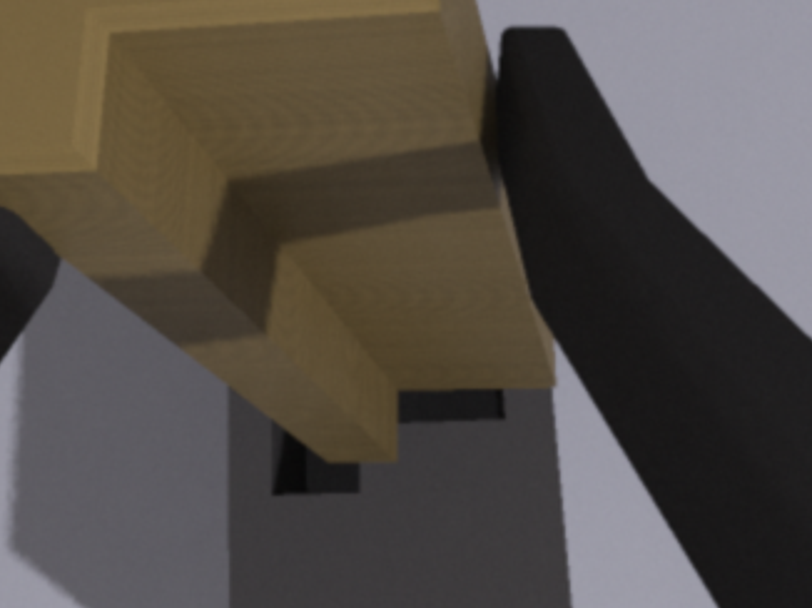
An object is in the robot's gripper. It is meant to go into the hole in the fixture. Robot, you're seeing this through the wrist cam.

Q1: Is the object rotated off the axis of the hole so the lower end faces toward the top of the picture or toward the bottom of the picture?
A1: Down
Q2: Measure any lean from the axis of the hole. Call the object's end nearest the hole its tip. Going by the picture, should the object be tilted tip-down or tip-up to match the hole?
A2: tip-up
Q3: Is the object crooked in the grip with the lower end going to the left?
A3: No
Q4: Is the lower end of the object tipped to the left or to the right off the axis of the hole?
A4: Right
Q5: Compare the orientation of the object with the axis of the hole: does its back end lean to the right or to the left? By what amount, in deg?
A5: Left, 6.0°
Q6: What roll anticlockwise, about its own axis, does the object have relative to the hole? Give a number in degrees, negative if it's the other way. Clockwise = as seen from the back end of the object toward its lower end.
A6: -2.4
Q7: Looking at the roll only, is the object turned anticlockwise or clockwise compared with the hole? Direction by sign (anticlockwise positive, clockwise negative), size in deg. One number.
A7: -2.4
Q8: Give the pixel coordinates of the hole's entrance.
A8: [384, 368]
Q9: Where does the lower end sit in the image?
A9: [441, 346]
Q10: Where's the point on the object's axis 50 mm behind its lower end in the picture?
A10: [379, 240]
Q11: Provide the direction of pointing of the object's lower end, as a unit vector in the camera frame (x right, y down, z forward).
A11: [0.21, 0.45, 0.87]
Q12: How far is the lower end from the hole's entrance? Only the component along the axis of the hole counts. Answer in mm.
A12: Unclear when looking along the axis: probably 6 to 29 mm. A side view would help.
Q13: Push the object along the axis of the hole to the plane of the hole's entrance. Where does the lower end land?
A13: [444, 364]
